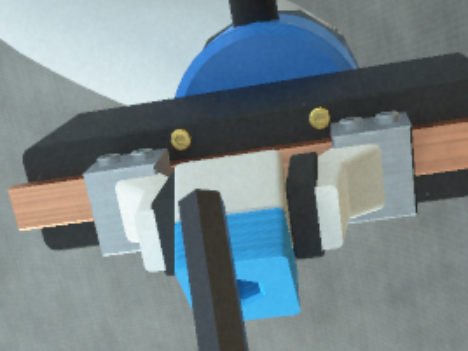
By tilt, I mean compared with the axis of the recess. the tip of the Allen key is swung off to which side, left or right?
left
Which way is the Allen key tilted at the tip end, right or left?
Left
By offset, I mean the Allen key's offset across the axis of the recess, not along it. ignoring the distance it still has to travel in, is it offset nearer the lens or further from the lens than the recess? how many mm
nearer the lens, 29.9 mm
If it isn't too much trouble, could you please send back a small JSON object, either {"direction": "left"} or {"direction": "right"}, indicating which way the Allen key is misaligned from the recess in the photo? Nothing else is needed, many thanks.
{"direction": "left"}
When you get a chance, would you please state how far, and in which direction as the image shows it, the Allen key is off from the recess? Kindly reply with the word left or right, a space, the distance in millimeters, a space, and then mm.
left 6.3 mm
